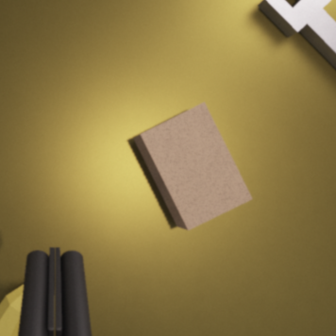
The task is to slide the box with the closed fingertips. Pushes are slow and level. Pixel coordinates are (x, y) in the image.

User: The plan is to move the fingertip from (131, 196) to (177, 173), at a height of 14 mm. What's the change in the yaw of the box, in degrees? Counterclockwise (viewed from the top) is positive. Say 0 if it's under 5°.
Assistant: 0
